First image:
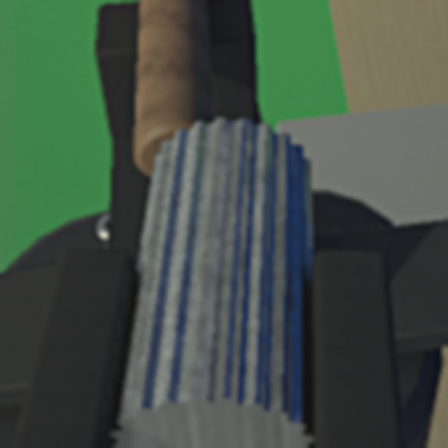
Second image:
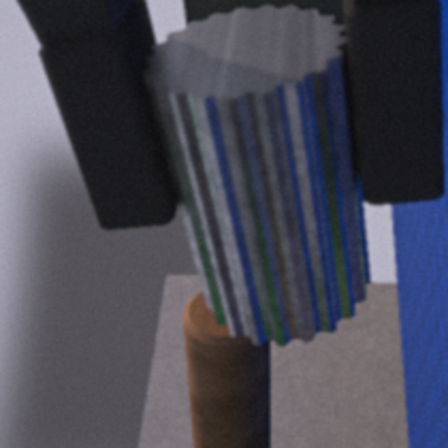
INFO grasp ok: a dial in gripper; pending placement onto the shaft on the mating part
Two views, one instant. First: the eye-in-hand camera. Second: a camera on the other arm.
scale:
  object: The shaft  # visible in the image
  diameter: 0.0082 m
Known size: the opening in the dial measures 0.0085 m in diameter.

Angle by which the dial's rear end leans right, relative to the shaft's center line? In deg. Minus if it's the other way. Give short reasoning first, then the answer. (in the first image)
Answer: Leading end at [233, 169]
20 mm back along its center line: [217, 390]
If it were straight, that would be at [251, 376]
The difference has a component of 34.3 px left
At about 12.88 px/mm, that's 34.3 / 12.88 = 2.7 mm
Its rear end leans asin(2.7 / 20) = 8° that way, so its leading end points right
So: -8
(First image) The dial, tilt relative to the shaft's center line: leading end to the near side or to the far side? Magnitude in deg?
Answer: near side, 5 degrees
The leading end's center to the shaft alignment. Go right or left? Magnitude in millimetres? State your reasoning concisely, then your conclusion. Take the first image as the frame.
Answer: Leading end at [233, 169], shaft at [175, 157]
Gap along the axis ≈ 2.9 mm
Pushed straight on, it lands at [231, 146]
Its miss has a component of 56.4 px right
Scale that way ≈ 10.01 px/mm
Offset = 56.4 / 10.01 = 5.6 mm
So: left, 5.6 mm
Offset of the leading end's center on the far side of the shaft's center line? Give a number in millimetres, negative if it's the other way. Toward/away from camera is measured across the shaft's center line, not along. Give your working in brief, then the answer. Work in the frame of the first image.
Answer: The first image: leading end at [233, 169], shaft at [175, 157]
The second image: leading end at [287, 280], shaft at [226, 308]
Let g be the gap along the axis, d the offset away from the first image's camera, and s the offset to the right in the first image
s ≈ 5.6 mm
In the first image it looks 1.5 mm out along the axis: 0.75 g + 0.67 d - 0.03 s = 1.5
In the second image it looks 2.2 mm out along the axis: 0.75 g - 0.66 d - 0.1 s = 2.2
Solving: g = 3.0 mm, d = -0.8 mm
So: -0.8
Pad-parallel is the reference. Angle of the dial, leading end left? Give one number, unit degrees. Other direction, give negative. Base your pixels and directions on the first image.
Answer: 0
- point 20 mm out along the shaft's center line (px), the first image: [178, 354]
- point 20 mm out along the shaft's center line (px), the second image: [217, 117]
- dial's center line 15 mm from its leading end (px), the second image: [262, 145]
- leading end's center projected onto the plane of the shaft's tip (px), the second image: [287, 304]
